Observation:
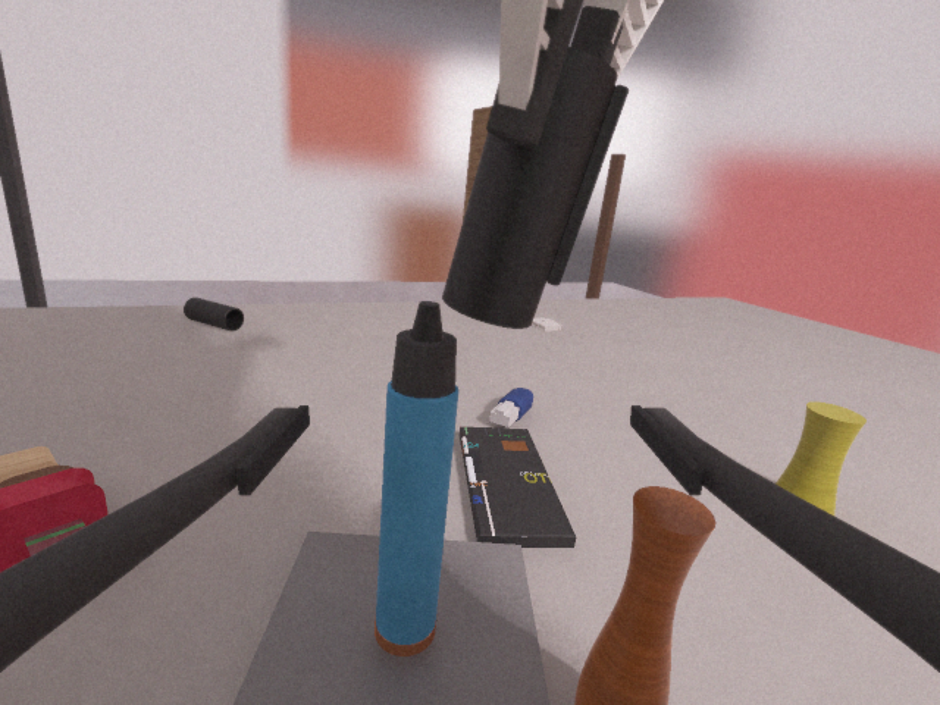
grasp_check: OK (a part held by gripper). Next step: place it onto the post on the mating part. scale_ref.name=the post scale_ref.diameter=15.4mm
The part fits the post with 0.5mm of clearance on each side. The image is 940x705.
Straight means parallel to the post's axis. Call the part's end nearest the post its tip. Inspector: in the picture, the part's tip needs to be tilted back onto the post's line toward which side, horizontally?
Right

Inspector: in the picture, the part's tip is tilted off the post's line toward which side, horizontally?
Left

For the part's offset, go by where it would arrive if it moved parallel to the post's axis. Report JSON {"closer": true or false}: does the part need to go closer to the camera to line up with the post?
{"closer": false}

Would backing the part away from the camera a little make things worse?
No

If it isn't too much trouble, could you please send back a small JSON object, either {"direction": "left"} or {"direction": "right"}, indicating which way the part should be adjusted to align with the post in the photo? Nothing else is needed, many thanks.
{"direction": "left"}

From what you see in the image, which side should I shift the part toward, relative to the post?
The left
